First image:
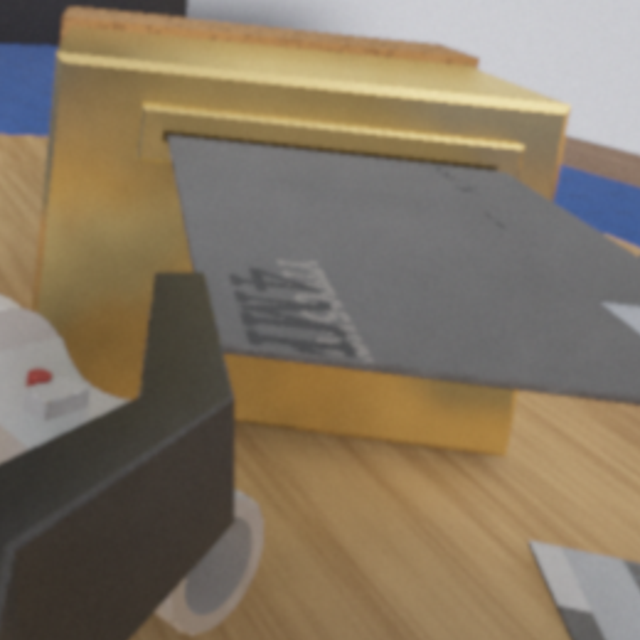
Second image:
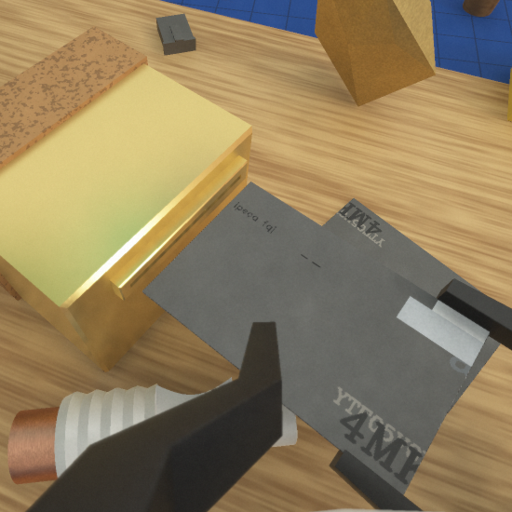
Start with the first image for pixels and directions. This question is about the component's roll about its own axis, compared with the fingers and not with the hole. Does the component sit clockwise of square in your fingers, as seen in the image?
Yes
